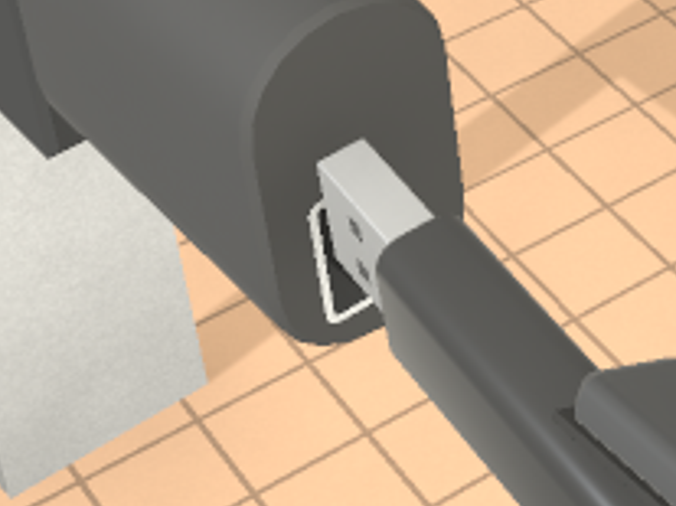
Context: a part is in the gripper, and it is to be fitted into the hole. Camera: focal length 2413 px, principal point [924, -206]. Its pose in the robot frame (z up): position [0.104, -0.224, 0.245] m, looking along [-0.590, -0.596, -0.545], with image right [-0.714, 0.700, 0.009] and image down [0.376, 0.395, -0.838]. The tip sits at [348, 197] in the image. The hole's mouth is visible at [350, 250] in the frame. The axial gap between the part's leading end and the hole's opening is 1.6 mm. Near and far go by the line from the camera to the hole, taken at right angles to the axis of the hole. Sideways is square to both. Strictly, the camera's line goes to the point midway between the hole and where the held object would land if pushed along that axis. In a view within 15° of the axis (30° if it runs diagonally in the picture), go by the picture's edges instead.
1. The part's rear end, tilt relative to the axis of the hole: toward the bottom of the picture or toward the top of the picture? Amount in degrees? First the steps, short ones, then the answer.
Tip at [348, 197]
30 mm back along its center line: [545, 422]
If it were straight, that would be at [565, 389]
The difference has a component of 37.8 px toward the bottom of the picture
At about 13.47 px/mm, that's 37.8 / 13.47 = 2.8 mm
Its rear end leans asin(2.8 / 30) = 5° that way, so its tip points toward the top of the picture
=> down, 5°
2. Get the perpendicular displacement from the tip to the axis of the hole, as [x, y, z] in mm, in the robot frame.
[-0.2, 0.0, -7.4]
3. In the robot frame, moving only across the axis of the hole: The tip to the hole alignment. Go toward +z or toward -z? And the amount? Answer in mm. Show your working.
Move toward the bottom of the picture ≈ 3.1 mm, along [0.89, 0.00, -0.45]
Move further from the camera ≈ 6.7 mm, along [-0.45, 0.00, -0.89]
z: 3.1 × -0.45 + 6.7 × -0.89 = -7.4 mm
=> -z, 7.4 mm
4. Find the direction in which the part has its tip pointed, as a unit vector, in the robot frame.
[-0.07, -0.99, 0.08]
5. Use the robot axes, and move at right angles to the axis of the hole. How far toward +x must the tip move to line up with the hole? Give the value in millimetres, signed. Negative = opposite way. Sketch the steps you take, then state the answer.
Move toward the bottom of the picture ≈ 3.1 mm, along [0.89, 0.00, -0.45]
Move further from the camera ≈ 6.7 mm, along [-0.45, 0.00, -0.89]
x: 3.1 × 0.89 + 6.7 × -0.45 = -0.3 mm
=> -0.3
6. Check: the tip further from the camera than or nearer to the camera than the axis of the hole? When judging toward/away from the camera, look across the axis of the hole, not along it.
nearer
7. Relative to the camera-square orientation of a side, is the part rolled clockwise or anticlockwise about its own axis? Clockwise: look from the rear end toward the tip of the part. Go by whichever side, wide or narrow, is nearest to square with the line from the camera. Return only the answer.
clockwise
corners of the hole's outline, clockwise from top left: [316, 210], [367, 182], [383, 288], [334, 317]
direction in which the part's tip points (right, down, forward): [-0.65, -0.48, 0.59]
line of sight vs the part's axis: 50°
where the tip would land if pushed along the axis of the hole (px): [338, 188]
